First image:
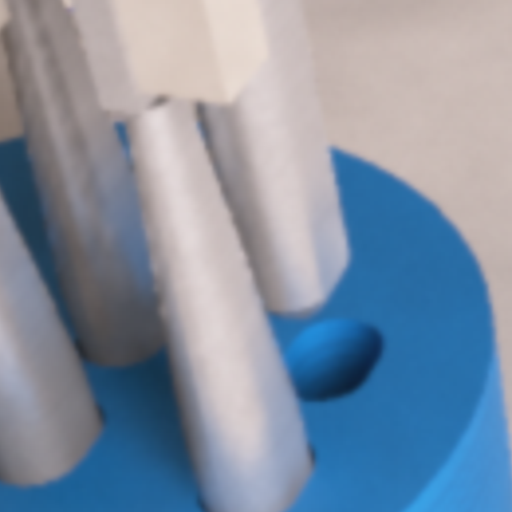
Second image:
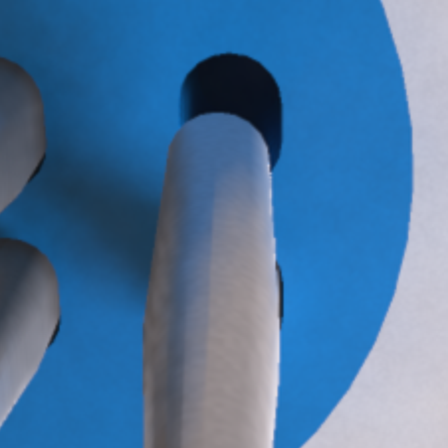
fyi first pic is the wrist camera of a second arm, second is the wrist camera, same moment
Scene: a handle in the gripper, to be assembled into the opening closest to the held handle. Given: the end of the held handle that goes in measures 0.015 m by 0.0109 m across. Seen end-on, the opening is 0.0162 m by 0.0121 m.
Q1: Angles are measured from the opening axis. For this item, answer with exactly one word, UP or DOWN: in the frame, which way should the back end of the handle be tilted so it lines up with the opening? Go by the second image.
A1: UP
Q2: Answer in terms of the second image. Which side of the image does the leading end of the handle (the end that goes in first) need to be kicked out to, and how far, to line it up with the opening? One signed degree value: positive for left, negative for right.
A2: -2°
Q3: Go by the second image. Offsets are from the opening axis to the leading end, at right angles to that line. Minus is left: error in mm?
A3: -1 mm
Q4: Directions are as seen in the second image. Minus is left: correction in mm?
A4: 1 mm
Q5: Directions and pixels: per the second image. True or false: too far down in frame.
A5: True
